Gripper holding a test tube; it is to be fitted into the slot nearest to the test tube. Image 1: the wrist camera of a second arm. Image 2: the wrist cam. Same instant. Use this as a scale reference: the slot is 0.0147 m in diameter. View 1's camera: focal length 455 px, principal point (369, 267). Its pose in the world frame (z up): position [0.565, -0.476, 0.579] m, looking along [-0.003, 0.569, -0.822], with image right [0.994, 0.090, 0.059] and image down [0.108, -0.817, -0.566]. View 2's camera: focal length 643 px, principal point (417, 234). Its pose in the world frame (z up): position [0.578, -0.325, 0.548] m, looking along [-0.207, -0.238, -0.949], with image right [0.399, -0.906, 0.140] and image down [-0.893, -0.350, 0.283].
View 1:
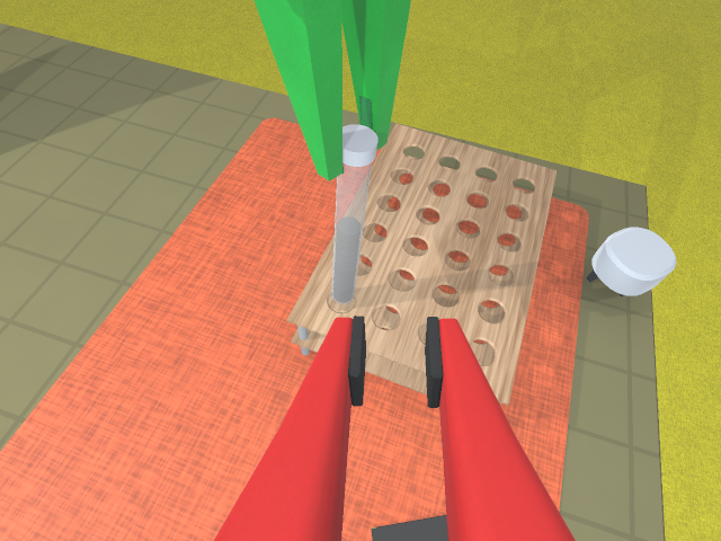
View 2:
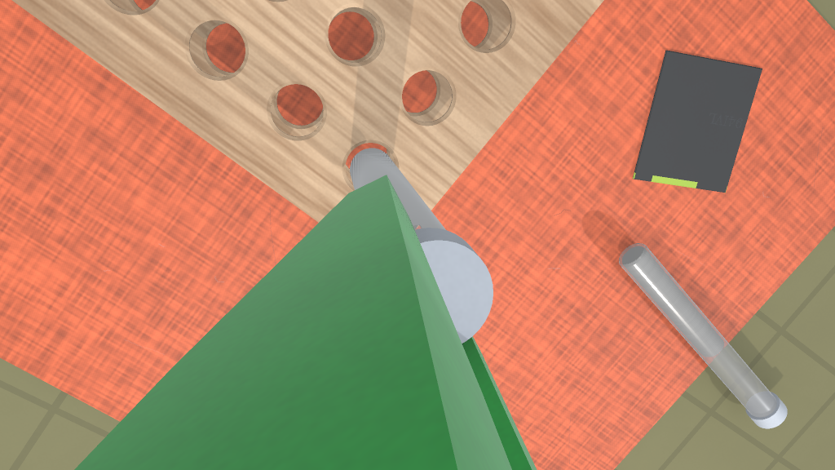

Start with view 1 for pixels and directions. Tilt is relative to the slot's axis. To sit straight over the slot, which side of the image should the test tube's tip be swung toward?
Right
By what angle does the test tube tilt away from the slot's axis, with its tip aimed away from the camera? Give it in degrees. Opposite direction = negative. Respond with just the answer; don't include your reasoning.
0
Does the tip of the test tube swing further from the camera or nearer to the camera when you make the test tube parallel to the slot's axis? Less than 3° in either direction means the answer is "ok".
ok
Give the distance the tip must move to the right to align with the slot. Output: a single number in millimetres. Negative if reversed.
-0.5
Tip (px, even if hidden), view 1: (342, 296)
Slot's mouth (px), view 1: (341, 300)
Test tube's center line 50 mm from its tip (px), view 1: (347, 238)
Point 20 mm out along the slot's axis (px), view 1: (342, 280)
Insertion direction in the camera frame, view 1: [-0.06, 0.57, 0.82]
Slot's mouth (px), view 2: (370, 168)
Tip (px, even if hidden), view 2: (371, 169)
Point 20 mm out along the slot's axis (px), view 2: (376, 182)
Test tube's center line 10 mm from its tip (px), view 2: (374, 175)
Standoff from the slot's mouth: 4.2 mm
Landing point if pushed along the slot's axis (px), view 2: (370, 166)
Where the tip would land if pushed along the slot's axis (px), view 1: (342, 299)
